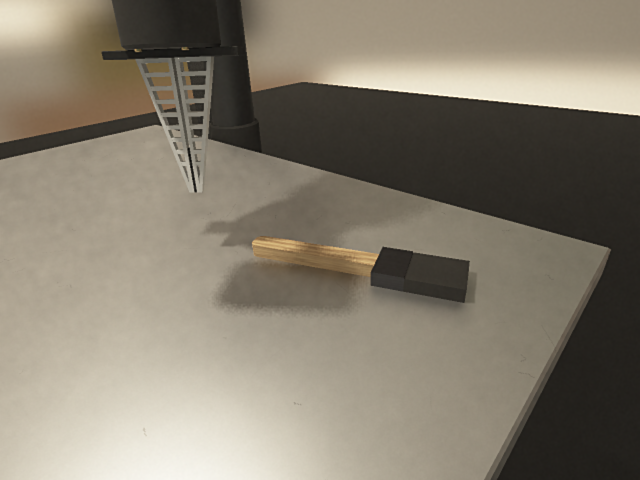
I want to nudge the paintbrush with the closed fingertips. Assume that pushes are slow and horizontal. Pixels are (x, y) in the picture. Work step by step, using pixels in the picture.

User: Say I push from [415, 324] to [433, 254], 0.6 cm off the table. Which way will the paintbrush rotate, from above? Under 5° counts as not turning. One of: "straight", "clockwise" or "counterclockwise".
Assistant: Center of mass: [371, 264]
Looking along the push, its line passes 4.6 cm right of the center of mass.
Pushing on the right turns it counterclockwise.
Answer: counterclockwise
